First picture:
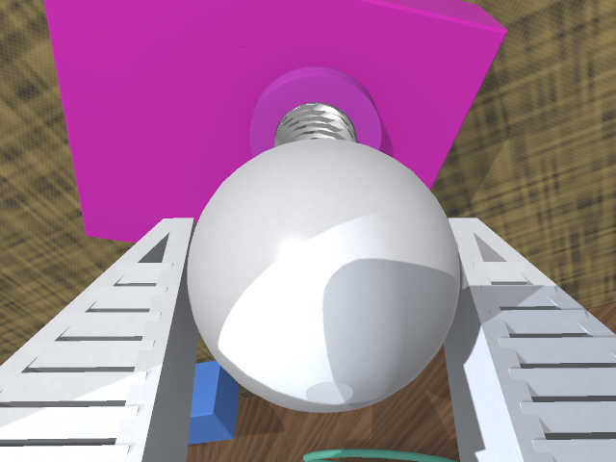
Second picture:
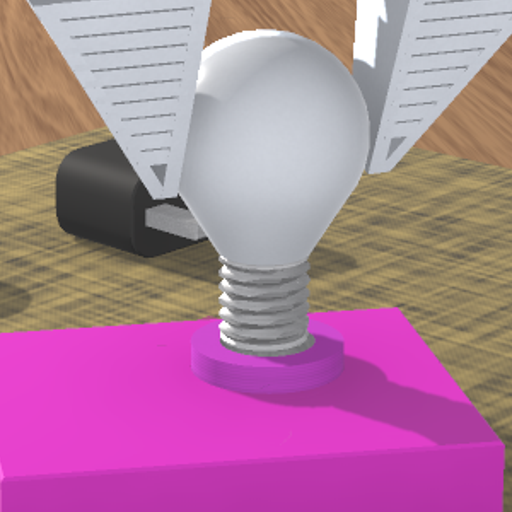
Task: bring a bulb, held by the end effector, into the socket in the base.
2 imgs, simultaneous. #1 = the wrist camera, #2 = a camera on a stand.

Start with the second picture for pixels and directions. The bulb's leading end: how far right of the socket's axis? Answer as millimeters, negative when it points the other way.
-0.6
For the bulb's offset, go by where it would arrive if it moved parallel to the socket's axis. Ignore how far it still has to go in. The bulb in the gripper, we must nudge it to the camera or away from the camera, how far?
To the camera, 0.7 mm.
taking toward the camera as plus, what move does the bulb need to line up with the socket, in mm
+0.7 mm
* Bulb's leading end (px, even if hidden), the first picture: (314, 138)
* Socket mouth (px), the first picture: (315, 141)
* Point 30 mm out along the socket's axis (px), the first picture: (321, 234)
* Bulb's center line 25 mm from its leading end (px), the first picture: (318, 211)
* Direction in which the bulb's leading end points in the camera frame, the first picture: [-0.02, -0.66, 0.75]
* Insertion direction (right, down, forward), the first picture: [-0.02, -0.66, 0.75]
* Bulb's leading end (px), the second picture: (264, 337)
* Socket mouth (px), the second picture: (267, 339)
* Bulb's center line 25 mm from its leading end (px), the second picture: (264, 208)
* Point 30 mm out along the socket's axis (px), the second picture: (268, 184)
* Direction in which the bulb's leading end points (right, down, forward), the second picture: [0.02, 0.94, 0.34]
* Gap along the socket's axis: 0.1 mm
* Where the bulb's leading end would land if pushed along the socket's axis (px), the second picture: (264, 338)
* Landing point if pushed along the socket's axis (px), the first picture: (314, 137)
